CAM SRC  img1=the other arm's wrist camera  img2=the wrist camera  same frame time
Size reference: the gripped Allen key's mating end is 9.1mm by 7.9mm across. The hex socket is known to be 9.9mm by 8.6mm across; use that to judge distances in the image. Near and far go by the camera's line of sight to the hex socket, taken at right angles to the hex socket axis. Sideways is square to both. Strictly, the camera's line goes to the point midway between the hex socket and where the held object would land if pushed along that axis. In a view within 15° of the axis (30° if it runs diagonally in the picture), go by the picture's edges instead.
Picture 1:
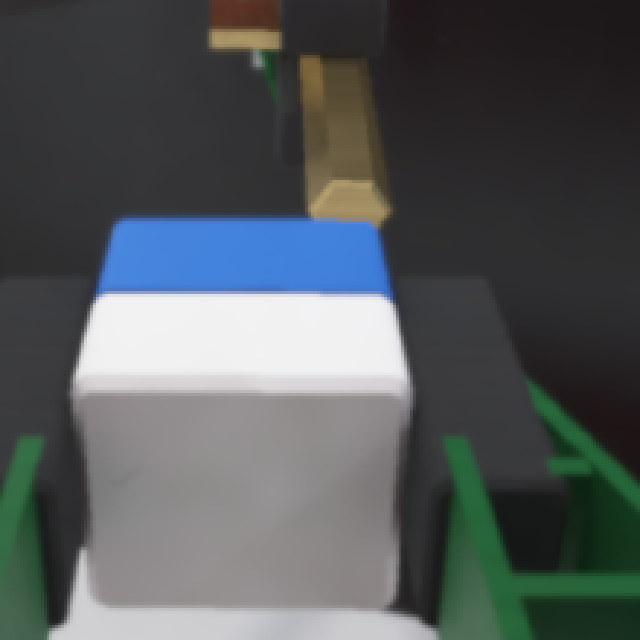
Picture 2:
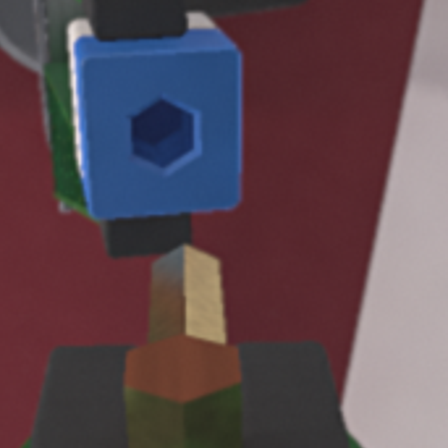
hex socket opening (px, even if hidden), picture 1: (245, 323)
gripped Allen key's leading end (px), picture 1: (350, 214)
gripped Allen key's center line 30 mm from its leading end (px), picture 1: (335, 79)
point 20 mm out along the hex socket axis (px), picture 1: (247, 222)
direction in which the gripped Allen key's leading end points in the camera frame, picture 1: [-0.01, 0.58, -0.82]
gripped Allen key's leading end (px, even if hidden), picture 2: (185, 276)
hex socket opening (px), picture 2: (163, 136)
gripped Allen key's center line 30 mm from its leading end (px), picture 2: (188, 418)
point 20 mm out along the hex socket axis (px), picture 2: (188, 187)
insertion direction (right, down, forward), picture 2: [-0.16, -0.43, 0.89]
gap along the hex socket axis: 2.1 cm
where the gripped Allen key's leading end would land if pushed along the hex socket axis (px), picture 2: (161, 212)
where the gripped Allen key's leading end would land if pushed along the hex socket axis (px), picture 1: (368, 317)

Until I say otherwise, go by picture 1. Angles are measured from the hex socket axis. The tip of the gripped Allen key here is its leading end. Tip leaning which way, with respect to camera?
Away from the camera.

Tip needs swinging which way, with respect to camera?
Toward the camera.

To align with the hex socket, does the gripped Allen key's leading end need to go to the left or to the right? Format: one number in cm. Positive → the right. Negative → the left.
-1.1

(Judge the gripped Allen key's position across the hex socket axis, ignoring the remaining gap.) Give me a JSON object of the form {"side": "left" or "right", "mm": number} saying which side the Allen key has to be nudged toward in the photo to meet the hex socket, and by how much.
{"side": "left", "mm": 11}

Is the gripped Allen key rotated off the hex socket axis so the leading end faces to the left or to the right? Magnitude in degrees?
left, 1 degree

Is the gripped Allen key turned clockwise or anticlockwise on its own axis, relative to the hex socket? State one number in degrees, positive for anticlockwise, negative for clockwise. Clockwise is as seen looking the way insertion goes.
1

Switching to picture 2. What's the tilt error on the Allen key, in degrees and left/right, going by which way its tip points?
9° right

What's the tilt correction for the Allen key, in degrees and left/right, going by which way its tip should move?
9° left
